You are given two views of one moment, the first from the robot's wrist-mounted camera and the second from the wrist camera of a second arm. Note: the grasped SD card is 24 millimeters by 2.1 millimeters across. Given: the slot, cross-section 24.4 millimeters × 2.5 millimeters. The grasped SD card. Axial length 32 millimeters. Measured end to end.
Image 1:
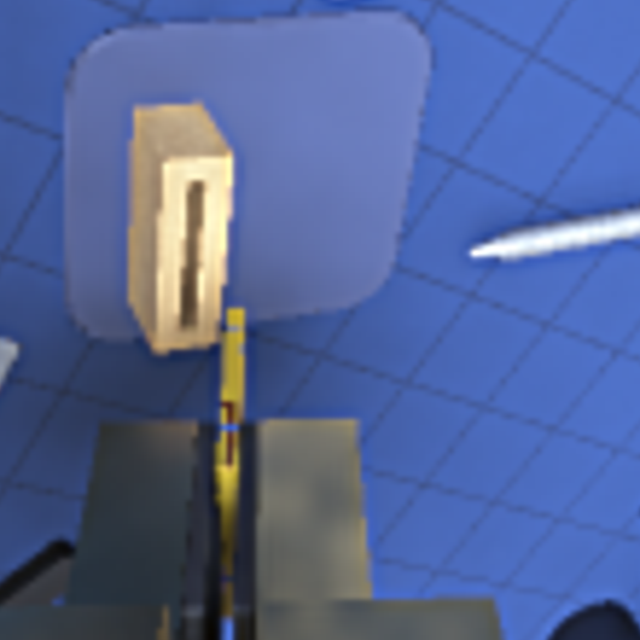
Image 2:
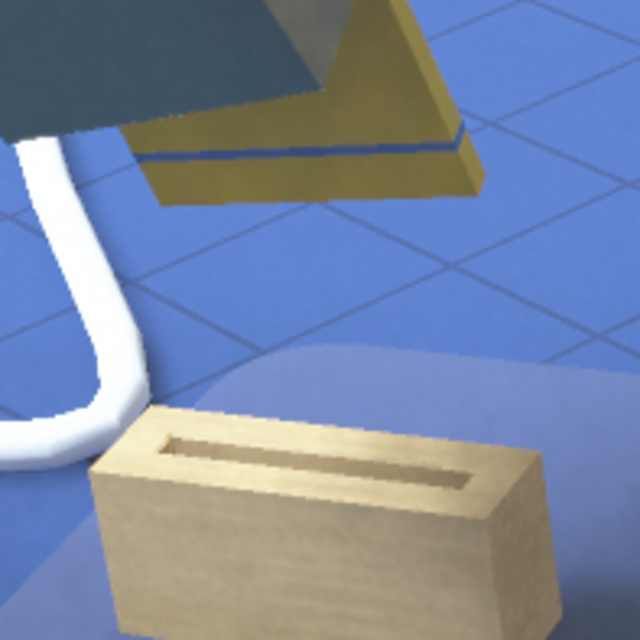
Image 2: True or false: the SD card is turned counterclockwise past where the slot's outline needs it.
True

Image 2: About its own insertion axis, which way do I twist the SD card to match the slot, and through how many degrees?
Clockwise, through 5 degrees.

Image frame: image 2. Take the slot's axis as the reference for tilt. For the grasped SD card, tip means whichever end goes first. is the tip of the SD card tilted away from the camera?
yes

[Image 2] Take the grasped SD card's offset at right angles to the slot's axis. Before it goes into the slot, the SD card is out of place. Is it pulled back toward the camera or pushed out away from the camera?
Pulled back

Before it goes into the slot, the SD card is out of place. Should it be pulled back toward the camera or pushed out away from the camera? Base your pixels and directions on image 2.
Pushed out

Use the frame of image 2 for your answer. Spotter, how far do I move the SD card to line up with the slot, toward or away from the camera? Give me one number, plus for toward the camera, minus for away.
-3 mm

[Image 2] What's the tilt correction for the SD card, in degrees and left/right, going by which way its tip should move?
13° left

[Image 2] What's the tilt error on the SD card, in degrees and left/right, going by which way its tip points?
13° right

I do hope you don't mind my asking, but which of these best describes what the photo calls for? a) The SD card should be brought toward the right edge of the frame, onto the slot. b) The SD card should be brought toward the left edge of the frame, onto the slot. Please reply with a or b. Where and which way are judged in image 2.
b

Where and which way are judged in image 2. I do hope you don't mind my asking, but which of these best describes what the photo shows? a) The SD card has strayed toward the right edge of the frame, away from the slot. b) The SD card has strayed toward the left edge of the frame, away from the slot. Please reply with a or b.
a
